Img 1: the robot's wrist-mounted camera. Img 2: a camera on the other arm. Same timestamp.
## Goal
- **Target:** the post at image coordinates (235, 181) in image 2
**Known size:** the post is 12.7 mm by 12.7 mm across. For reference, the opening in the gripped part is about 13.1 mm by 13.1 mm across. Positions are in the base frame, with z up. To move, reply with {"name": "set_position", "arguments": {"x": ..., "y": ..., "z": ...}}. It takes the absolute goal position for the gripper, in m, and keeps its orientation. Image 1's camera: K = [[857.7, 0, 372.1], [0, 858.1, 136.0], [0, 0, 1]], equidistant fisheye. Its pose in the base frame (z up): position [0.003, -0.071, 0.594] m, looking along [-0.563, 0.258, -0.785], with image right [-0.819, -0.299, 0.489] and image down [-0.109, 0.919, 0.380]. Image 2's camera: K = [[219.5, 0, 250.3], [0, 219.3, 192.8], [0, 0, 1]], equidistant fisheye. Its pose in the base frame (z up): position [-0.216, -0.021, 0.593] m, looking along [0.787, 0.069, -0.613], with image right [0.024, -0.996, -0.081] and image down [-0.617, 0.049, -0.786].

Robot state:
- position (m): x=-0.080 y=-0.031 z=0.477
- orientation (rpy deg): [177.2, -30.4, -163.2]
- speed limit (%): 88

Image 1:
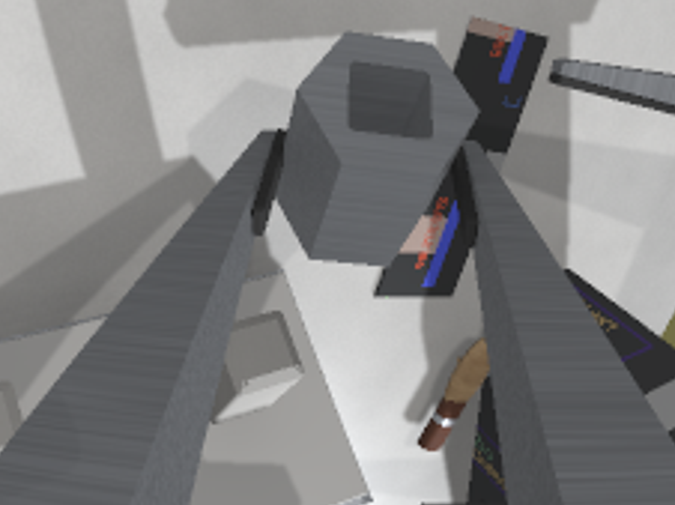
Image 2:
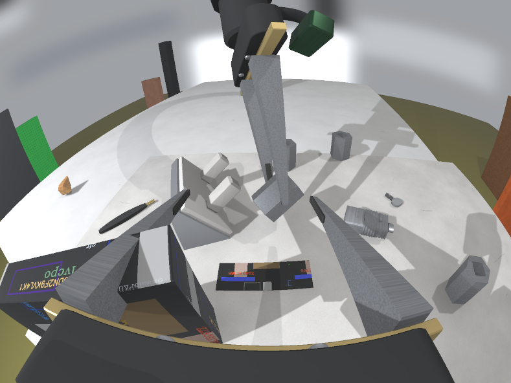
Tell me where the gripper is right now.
x=-0.080 y=-0.031 z=0.477
